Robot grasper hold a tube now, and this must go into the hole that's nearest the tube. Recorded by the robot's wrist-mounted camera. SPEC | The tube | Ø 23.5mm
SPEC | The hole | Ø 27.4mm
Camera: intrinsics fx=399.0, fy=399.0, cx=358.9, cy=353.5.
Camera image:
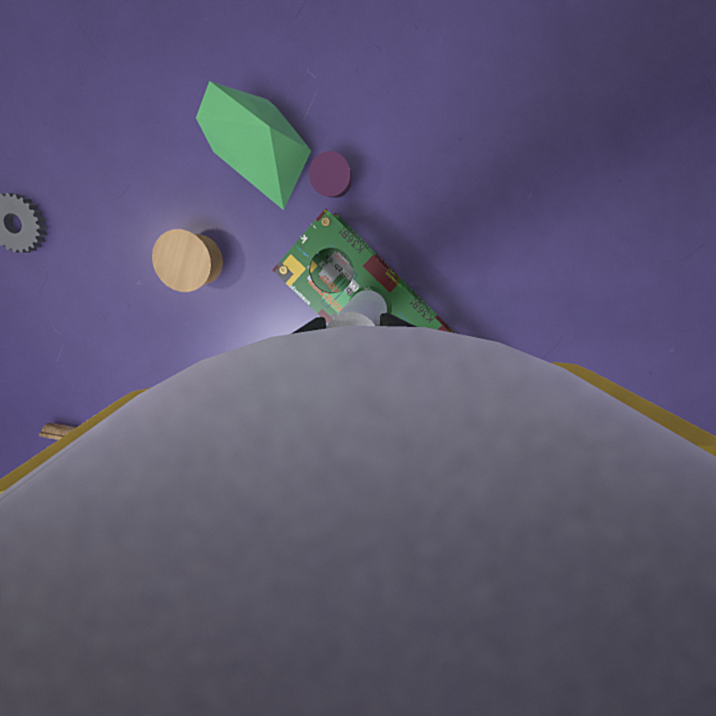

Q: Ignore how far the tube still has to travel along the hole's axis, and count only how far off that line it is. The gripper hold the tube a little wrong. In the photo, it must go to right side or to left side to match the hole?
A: Right side
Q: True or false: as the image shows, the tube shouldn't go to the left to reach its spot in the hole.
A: True
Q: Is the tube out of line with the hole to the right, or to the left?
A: left
